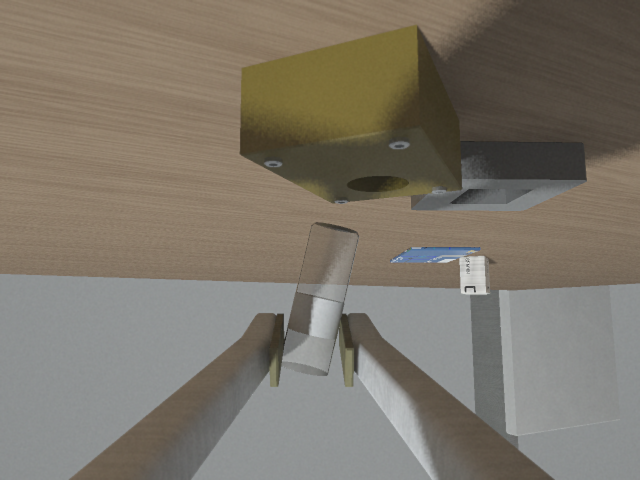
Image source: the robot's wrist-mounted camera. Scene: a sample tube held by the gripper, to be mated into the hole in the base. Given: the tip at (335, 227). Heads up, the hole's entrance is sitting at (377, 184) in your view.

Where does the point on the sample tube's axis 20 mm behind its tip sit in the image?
(320, 296)
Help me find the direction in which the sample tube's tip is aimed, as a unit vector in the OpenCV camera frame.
[0.22, -0.97, 0.07]
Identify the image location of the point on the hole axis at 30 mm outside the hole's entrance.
(379, 295)
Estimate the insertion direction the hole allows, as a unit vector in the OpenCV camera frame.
[0.00, -0.99, 0.14]
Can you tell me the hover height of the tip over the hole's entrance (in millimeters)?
10.5
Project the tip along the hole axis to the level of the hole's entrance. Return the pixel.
(335, 191)
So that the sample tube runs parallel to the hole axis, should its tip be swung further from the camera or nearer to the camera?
Further
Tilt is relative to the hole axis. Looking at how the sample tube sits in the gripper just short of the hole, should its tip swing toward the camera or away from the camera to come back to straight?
Its tip should swing 3° away from the camera.
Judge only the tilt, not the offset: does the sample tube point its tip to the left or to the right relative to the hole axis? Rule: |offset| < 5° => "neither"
Right
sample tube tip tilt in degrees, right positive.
13
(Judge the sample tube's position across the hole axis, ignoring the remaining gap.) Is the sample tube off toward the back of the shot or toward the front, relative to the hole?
Toward the back
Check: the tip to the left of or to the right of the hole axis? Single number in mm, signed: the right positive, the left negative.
-11.7
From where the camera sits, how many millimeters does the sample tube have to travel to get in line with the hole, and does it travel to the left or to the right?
11.7 mm, to the right
